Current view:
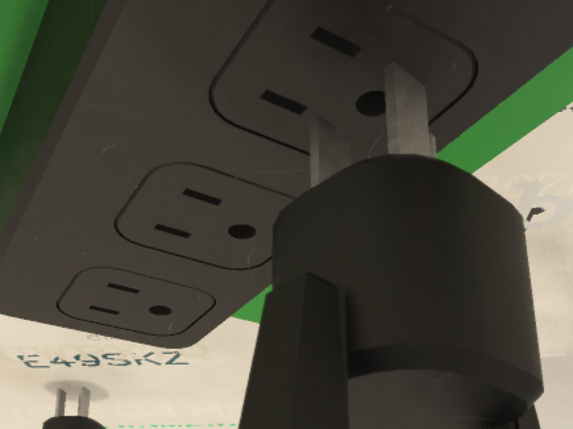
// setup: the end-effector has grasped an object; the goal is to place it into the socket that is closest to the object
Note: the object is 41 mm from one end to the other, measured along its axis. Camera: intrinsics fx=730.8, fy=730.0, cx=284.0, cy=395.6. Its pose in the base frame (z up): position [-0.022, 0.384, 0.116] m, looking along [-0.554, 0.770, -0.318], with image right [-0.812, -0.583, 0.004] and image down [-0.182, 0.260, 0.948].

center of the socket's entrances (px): (340, 88)
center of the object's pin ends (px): (390, 120)
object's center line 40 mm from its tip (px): (407, 402)
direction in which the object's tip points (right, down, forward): [0.00, -0.95, 0.32]
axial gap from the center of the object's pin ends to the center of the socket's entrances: 5 mm
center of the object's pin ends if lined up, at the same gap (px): (341, 121)
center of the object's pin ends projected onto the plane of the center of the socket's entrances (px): (388, 87)
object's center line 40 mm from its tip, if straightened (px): (408, 403)

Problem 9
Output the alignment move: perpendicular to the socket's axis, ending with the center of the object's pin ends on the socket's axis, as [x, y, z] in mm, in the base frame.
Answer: [5.3, 4.0, 0.0]

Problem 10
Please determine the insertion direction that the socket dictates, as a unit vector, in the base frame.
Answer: [0.00, 0.00, -1.00]

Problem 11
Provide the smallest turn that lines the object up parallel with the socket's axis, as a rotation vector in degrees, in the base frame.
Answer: [0, 0, 0]

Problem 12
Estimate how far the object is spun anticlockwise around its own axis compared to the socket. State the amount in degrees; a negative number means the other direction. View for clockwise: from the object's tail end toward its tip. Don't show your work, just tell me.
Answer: -12

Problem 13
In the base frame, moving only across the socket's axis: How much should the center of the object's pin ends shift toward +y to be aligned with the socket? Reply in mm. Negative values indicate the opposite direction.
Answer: 4

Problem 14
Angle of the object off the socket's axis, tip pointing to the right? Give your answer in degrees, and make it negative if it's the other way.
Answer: 0

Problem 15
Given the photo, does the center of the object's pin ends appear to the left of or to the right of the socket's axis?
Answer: right

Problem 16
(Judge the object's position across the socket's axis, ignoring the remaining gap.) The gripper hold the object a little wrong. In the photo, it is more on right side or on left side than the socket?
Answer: Right side

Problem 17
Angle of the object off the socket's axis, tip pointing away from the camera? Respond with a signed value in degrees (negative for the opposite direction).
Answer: 0
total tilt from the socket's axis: 0 degrees
